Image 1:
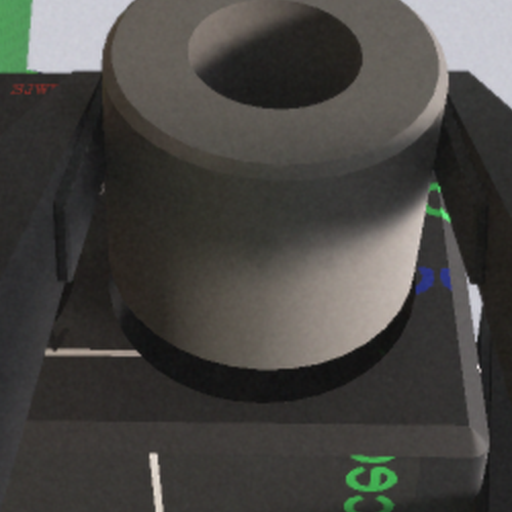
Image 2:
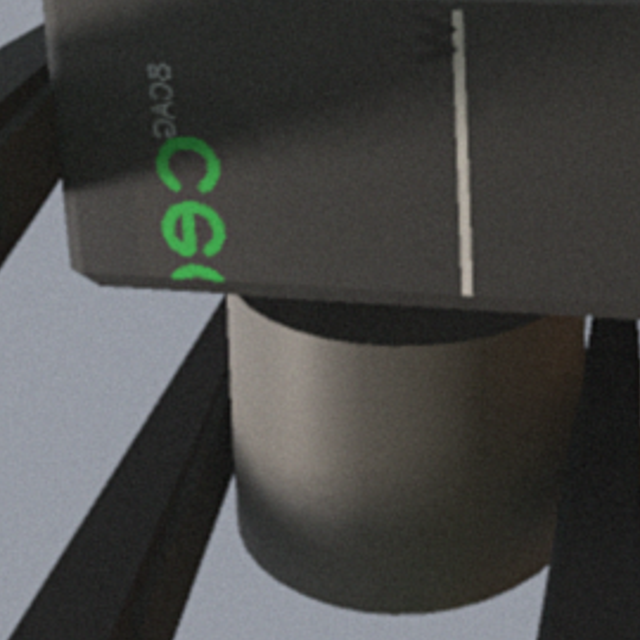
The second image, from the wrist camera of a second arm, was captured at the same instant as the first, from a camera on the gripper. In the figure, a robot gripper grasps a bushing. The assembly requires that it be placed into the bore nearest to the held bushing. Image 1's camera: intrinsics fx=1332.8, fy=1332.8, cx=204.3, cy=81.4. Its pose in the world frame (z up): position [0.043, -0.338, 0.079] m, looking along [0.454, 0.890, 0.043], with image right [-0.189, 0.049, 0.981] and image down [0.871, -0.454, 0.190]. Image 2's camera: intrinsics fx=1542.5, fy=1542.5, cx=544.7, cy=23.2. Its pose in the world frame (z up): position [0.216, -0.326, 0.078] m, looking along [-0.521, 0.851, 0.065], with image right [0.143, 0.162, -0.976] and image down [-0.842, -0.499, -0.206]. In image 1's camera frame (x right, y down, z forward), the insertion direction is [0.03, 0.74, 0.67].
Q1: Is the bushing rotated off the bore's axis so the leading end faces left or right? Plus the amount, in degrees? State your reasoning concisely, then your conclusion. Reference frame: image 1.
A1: Leading end at [261, 245]
20 mm back along its center line: [271, 106]
If it were straight, that would be at [260, 111]
The difference has a component of 10.9 px right
At about 10.21 px/mm, that's 10.9 / 10.21 = 1.1 mm
Its back end leans asin(1.1 / 20) = 3° that way, so its leading end points left
=> Left, 3 degrees

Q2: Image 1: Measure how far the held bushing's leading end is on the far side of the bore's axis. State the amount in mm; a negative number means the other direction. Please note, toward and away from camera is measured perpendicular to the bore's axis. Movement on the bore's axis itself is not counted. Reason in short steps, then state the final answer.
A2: Image 1: leading end at [261, 245], bore at [261, 273]
Image 2: leading end at [409, 257], bore at [406, 212]
Let g be the gap along the axis, d the offset away from image 1's camera, and s the offset to the right in image 1
s ≈ 0.0 mm
In image 1 it looks 3.0 mm out along the axis: 0.64 g + 0.77 d = 3.0
In image 2 it looks 4.2 mm out along the axis: 0.93 g - 0.35 d - 0.11 s = 4.2
Solving: g = 4.6 mm, d = 0.1 mm
=> 0.1

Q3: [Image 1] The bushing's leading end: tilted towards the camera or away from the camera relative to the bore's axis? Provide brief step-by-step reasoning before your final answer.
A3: If it were straight, the bushing would be seen about 41° from end-on
It's seen about 43° from end-on
Its back end leans 43 - 41 = 2° away from the camera, so its leading end points towards the camera
=> Towards
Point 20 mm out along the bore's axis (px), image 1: [261, 144]
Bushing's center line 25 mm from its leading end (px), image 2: [409, 492]
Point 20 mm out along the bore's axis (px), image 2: [415, 410]
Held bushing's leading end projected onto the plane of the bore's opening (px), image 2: [407, 211]
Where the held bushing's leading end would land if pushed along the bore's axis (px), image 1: [261, 272]

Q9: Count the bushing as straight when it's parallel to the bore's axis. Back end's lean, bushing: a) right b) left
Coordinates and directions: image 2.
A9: b

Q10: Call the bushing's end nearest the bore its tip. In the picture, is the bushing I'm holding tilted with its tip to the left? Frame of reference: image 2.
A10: No
